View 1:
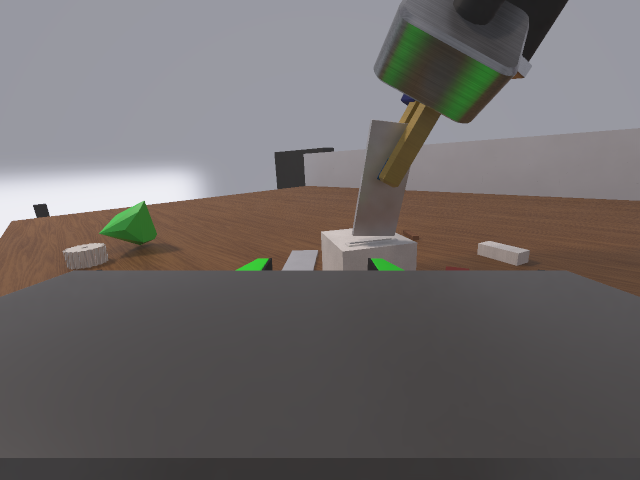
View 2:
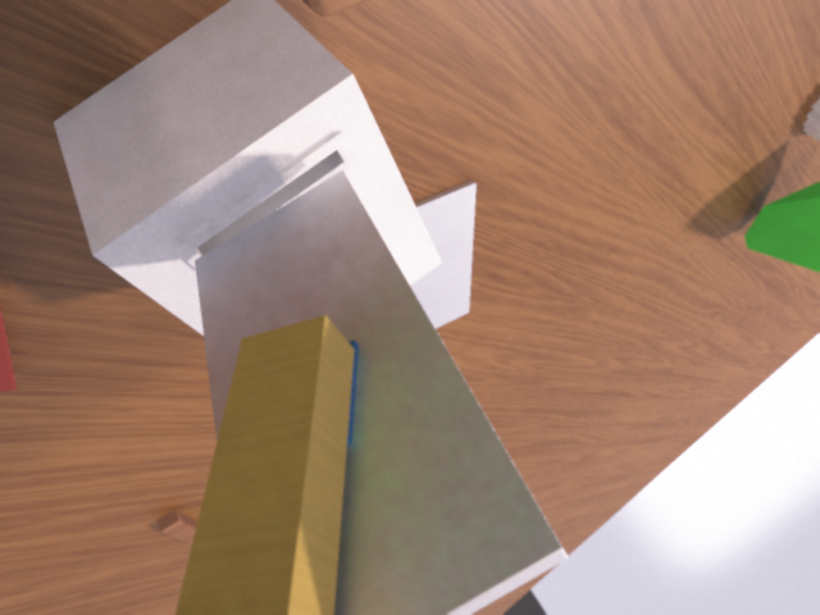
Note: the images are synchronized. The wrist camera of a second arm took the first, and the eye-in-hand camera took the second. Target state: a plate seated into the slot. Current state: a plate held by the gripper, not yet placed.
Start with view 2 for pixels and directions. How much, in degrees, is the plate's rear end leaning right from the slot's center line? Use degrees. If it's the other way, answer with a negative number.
-7
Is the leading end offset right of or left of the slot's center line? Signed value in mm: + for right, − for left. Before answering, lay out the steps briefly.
Leading end at [272, 219], slot at [270, 205]
Gap along the axis ≈ 4.1 mm
Pushed straight in, it lands at [264, 207]
Its miss has a component of 6.9 px left
Scale that way ≈ 5.41 px/mm
Offset = 6.9 / 5.41 = 1.3 mm
Final answer: -1.3
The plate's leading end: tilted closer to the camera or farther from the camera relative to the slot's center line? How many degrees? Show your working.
If it were straight, the plate would be seen about 40° from end-on
It's seen about 31° from end-on
Its rear end leans 40 - 31 = 9° closer to the camera, so its leading end points farther from the camera
Final answer: Farther, 9°
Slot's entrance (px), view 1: [371, 241]
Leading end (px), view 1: [373, 235]
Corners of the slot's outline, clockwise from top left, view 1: [348, 242], [391, 238], [393, 239], [350, 244]
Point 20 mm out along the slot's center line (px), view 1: [371, 212]
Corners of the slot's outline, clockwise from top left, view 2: [193, 249], [337, 149], [344, 162], [205, 260]
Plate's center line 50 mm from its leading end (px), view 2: [342, 433]
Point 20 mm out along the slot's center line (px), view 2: [313, 271]
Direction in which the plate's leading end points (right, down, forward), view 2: [-0.34, -0.62, 0.71]
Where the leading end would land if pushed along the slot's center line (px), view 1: [373, 241]
